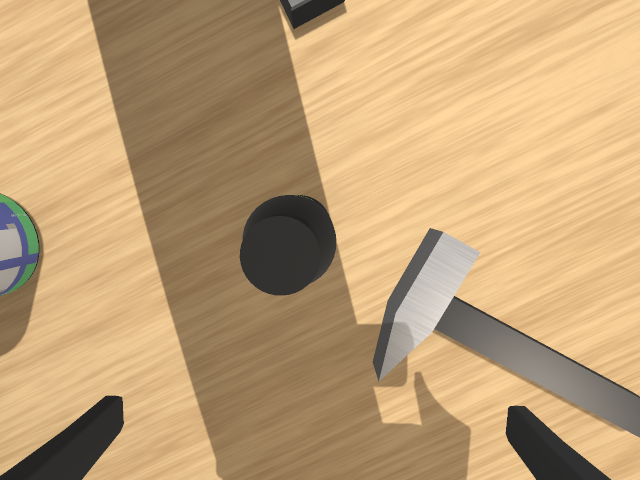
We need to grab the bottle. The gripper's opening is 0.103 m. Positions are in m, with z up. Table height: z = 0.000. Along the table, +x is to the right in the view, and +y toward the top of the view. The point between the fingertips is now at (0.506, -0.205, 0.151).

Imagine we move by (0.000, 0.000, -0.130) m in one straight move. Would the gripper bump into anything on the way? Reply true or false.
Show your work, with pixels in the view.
Path of the gripper's tip: (315, 415) to (318, 287)
Height above the table: 0.151 m to 0.021 m
After 0.122 m, the body of the gripper hits the bottle at (278, 216).
Answer: true
